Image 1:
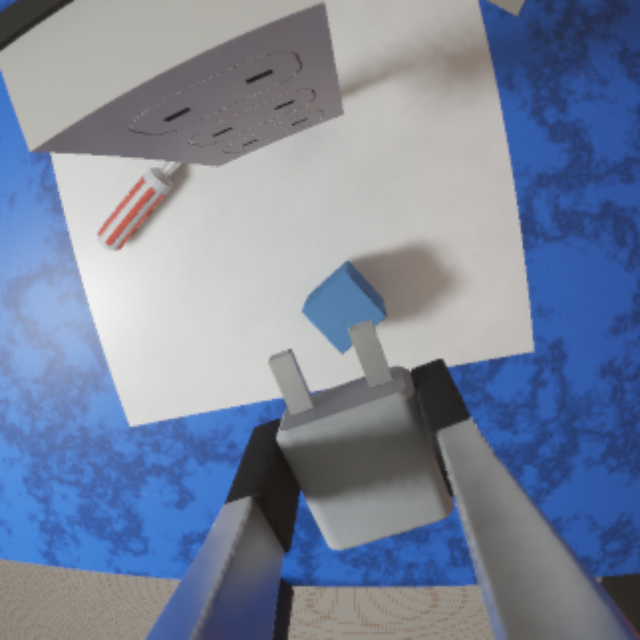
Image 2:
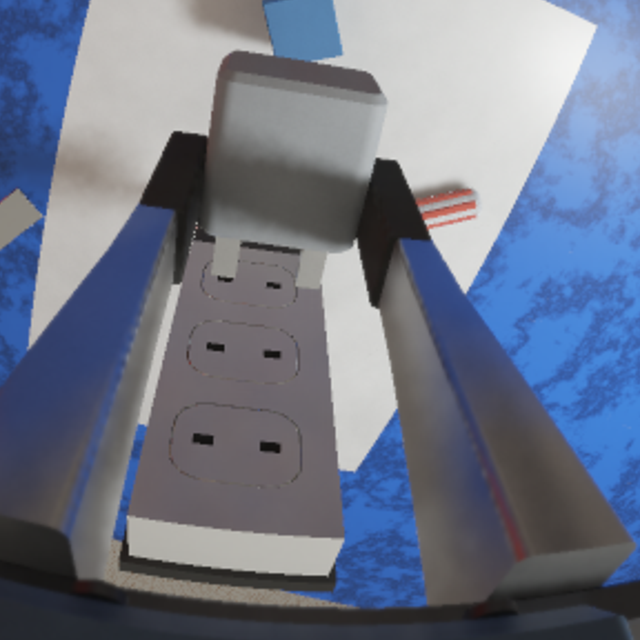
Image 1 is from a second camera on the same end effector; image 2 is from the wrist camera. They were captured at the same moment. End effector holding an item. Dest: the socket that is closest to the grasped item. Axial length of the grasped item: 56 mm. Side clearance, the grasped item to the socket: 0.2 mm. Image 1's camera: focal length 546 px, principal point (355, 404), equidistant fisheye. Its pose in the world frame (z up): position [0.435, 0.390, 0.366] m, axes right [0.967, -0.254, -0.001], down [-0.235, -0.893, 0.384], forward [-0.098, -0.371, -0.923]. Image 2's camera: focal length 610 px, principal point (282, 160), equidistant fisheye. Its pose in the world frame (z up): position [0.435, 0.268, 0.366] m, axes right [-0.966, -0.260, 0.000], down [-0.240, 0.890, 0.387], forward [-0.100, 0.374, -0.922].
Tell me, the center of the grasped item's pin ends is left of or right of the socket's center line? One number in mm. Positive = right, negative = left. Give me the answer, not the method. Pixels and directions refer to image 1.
0
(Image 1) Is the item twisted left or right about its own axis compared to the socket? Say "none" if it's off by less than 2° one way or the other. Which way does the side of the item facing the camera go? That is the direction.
none
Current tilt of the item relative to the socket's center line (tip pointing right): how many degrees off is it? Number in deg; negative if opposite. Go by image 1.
1
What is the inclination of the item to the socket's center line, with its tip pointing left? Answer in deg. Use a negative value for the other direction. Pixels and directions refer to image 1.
-1
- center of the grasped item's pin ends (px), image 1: (318, 339)
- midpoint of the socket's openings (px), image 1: (217, 95)
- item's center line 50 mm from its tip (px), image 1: (383, 498)
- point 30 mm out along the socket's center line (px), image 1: (263, 204)
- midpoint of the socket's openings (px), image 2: (236, 443)
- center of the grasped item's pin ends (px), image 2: (265, 279)
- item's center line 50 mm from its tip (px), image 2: (298, 97)
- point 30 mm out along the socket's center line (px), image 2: (247, 379)
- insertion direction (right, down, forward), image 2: [-0.15, 0.91, 0.38]
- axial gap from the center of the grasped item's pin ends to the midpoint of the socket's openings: 67 mm
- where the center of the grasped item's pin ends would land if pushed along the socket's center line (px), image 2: (237, 443)
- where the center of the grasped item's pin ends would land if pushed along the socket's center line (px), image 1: (217, 95)
